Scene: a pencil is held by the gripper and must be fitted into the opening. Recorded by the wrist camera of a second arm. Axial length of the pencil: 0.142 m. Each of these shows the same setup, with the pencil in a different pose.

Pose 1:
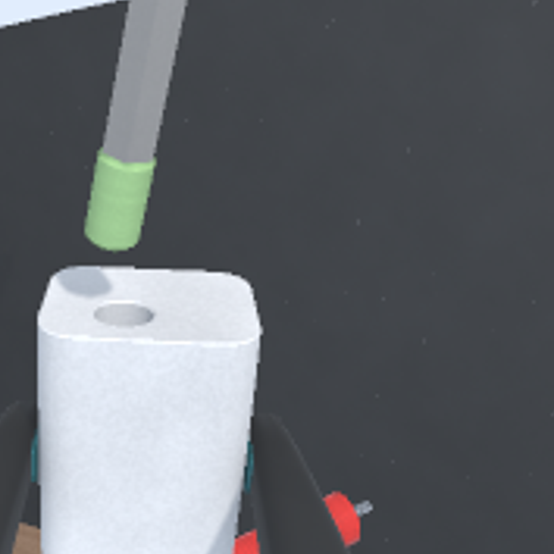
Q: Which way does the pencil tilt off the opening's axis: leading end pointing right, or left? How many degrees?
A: Left, 8 degrees

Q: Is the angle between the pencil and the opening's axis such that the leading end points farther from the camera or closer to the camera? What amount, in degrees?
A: Farther, 13 degrees
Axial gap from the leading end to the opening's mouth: 10.9 mm

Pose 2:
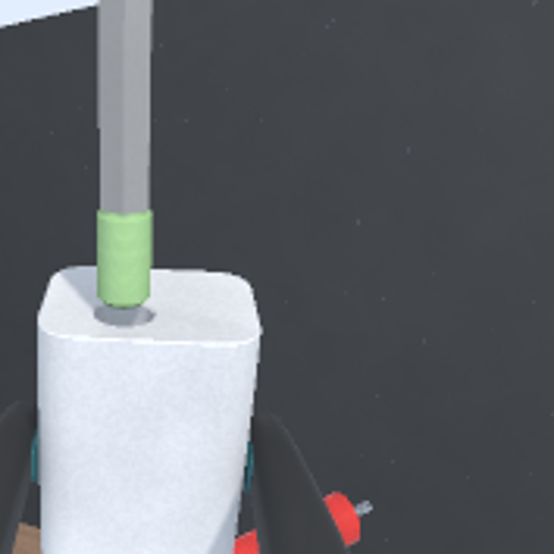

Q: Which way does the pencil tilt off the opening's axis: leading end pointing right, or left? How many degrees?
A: Right, 1 degree

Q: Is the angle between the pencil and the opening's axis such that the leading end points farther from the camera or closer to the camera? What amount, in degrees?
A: 0 degrees
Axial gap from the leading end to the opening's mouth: 1.8 mm

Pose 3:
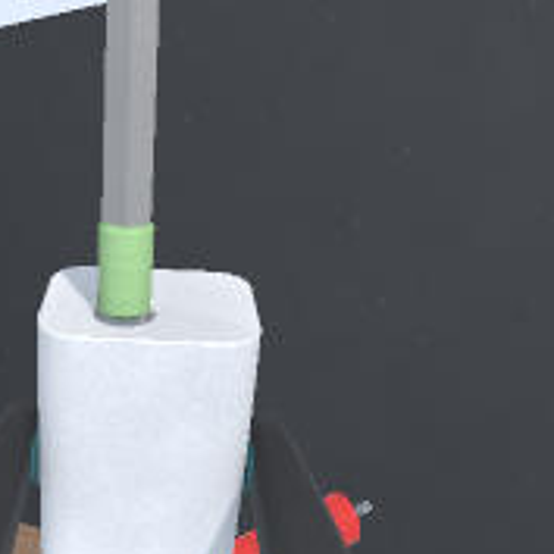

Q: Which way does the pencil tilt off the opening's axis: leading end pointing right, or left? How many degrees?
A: 0 degrees

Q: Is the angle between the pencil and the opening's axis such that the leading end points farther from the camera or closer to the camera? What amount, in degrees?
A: 0 degrees
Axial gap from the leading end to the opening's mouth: 0.1 mm
